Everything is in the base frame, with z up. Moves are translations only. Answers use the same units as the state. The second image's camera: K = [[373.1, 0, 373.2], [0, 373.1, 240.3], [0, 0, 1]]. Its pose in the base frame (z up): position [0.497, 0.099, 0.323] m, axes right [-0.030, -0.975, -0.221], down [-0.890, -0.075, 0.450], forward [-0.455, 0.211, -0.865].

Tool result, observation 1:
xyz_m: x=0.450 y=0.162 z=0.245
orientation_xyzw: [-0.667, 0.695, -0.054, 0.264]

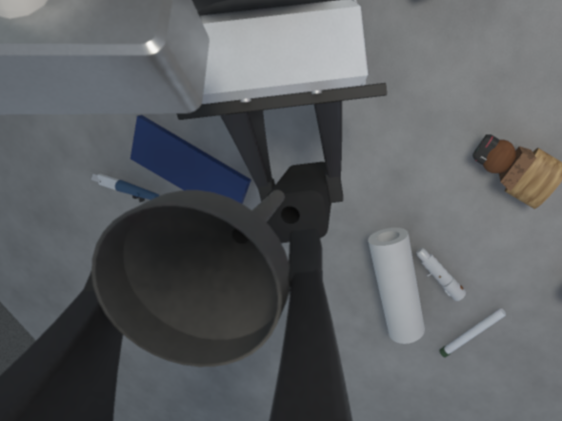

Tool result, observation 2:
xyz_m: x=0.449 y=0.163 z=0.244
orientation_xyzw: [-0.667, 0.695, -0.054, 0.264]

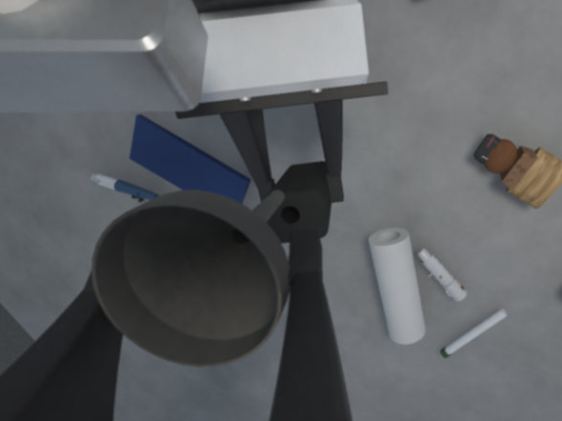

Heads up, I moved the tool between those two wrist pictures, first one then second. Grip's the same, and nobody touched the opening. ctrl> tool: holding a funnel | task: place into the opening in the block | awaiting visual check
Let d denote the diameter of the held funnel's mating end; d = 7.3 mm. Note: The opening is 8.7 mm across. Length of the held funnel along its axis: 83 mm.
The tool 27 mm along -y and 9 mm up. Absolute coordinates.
x=0.449 y=0.136 z=0.253
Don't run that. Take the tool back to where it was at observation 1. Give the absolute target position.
x=0.450 y=0.162 z=0.245
